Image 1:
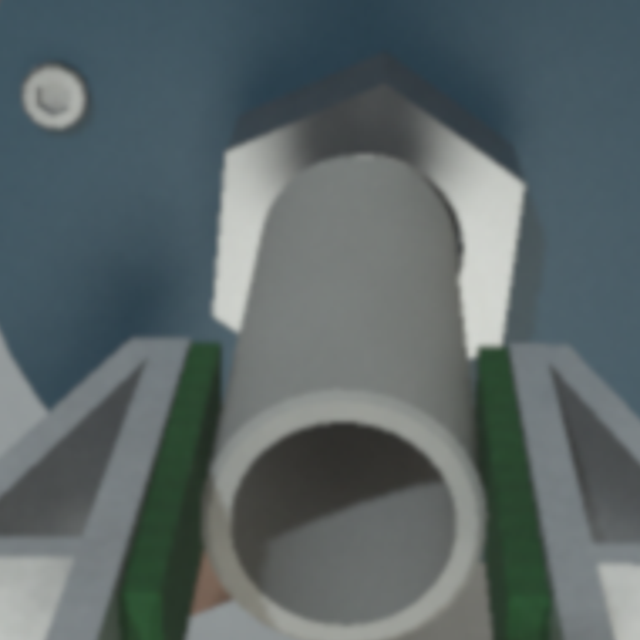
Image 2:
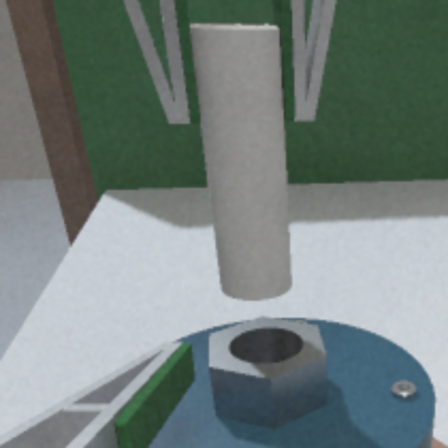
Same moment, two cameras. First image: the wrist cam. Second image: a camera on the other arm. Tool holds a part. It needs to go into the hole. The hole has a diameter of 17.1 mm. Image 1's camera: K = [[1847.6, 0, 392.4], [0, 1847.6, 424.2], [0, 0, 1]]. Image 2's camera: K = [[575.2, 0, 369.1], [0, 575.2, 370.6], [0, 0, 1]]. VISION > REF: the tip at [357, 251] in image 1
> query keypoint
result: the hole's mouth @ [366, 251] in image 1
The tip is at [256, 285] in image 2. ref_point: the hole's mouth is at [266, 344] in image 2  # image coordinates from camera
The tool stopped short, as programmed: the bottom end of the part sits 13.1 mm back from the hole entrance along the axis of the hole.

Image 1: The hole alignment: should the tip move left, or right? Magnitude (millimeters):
Right, 0.7 mm

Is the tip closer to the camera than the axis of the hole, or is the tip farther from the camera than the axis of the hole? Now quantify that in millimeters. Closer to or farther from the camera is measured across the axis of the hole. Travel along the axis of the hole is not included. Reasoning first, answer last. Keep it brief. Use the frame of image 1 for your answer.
Image 1: tip at [357, 251], hole at [366, 251]
Image 2: tip at [256, 285], hole at [266, 344]
Let g be the gap along the axis, d the offset away from image 1's camera, and s the offset to the right in image 1
s ≈ -0.7 mm
In image 1 it looks 0.1 mm out along the axis: 0.3 g + 0.95 d + 0.01 s = 0.1
In image 2 it looks 13.3 mm out along the axis: 0.87 g - 0.49 d + 0.04 s = 13.3
Solving: g = 13.1 mm, d = -4.0 mm
Answer: Closer, 4.0 mm

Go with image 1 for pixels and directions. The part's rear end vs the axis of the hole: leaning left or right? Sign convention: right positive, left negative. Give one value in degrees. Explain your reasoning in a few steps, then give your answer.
Tip at [357, 251]
30 mm back along its center line: [350, 391]
If it were straight, that would be at [350, 391]
The difference has a component of 0.0 px left
At about 15.42 px/mm, that's 0.0 / 15.42 = 0.0 mm
Its rear end leans asin(0.0 / 30) = 0° that way
Answer: 0

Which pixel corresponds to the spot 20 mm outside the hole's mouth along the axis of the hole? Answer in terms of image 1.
[363, 328]

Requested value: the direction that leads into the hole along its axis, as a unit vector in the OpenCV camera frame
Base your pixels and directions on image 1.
[0.00, -0.39, 0.92]

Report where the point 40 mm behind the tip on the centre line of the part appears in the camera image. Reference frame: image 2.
[239, 87]

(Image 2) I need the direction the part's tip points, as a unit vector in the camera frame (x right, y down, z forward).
[-0.02, 0.85, 0.53]

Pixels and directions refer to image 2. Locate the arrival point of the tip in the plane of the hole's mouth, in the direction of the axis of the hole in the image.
[261, 336]

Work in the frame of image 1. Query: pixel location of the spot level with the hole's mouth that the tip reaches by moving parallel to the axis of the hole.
[360, 206]

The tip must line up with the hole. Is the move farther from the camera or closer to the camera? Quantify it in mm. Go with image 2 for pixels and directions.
Closer, 3.9 mm

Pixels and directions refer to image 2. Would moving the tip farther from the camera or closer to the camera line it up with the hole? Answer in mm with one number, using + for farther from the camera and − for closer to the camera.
-3.9

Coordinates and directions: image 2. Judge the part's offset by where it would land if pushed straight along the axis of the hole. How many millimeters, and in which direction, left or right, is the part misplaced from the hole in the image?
1.0 mm, left
